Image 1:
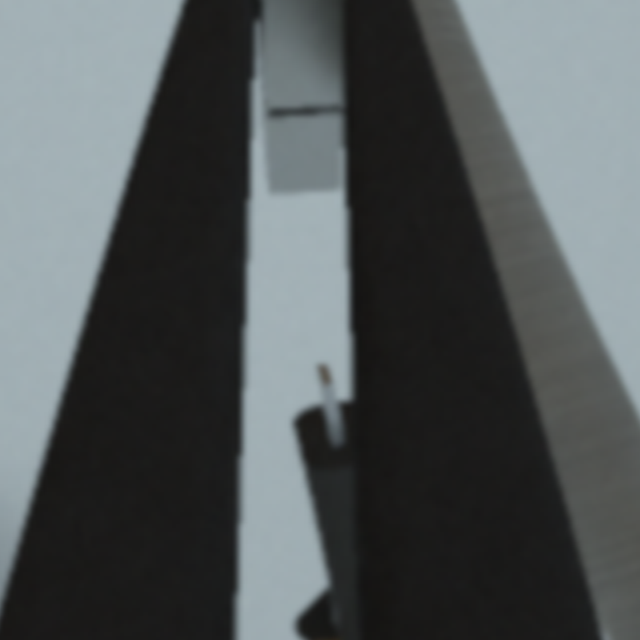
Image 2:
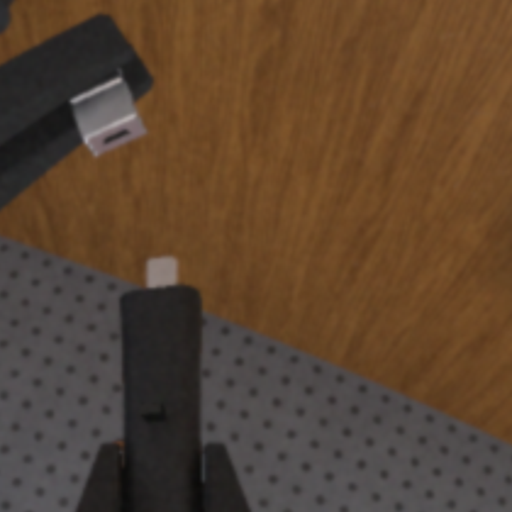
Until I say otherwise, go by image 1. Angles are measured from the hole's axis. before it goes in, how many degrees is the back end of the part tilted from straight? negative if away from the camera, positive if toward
+14.8°

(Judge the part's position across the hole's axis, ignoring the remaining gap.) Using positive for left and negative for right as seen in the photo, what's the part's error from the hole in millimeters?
-2 mm

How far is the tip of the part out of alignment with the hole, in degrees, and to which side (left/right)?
8.3 degrees, left

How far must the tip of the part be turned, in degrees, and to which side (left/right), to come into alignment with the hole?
8.3 degrees, right

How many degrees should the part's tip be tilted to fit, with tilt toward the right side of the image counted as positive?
8.3°
